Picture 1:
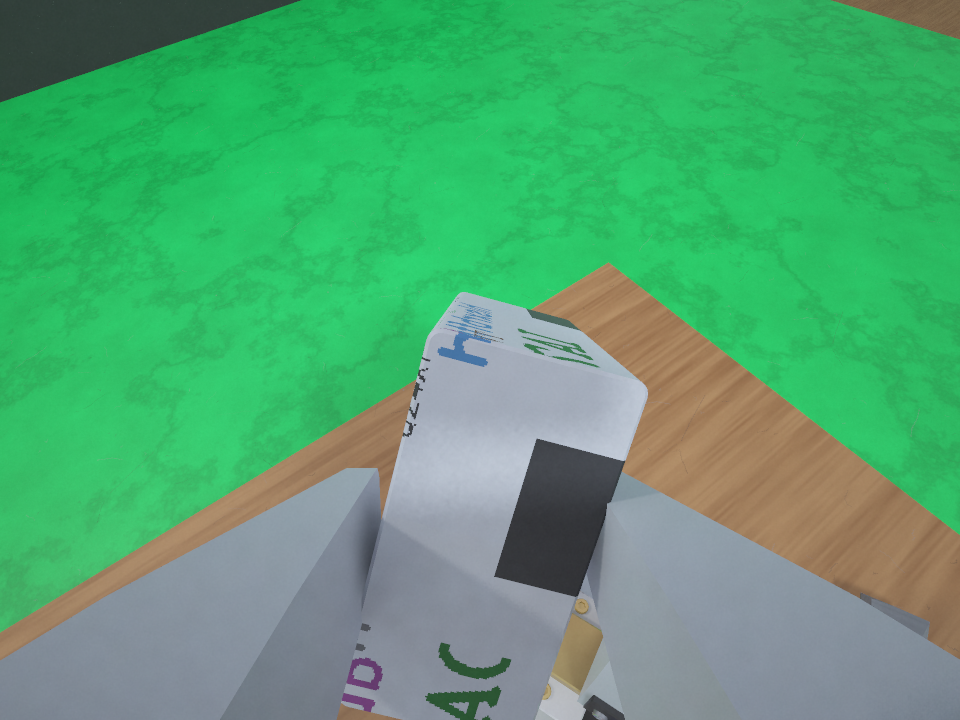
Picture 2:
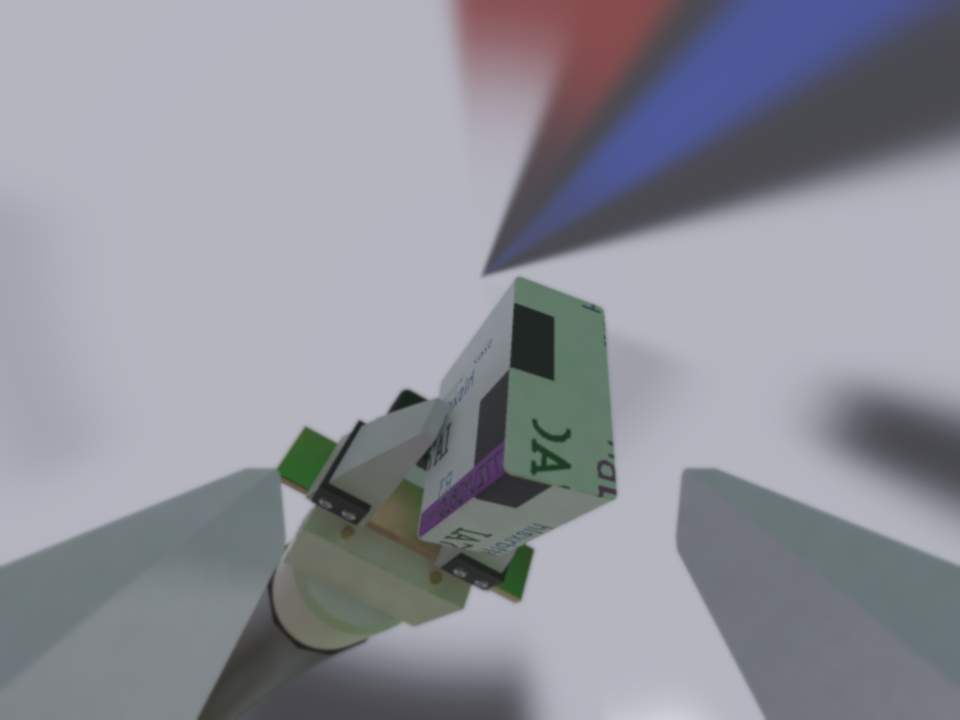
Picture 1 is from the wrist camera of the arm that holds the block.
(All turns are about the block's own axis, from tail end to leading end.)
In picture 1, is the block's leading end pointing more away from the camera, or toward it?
Away
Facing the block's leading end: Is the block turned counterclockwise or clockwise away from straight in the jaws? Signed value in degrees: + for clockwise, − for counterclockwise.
-15
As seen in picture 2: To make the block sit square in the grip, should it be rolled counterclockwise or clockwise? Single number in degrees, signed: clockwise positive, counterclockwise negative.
15
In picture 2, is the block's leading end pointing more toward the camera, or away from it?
Toward
